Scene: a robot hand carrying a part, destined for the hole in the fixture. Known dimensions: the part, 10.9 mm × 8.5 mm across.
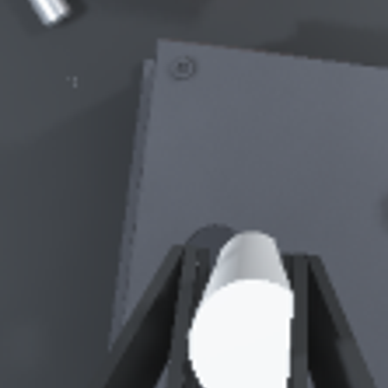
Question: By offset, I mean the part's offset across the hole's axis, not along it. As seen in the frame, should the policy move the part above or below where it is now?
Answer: Below
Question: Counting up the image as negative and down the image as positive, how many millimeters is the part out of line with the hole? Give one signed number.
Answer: -1.2 mm
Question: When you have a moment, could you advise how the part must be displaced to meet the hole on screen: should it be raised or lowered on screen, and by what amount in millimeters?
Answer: Lowered, 1.2 mm
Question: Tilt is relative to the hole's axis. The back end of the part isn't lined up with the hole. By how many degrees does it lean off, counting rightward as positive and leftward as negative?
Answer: -8°
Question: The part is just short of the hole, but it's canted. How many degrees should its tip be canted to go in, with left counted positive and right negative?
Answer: +8°
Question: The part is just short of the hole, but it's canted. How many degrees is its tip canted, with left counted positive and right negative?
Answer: -8°
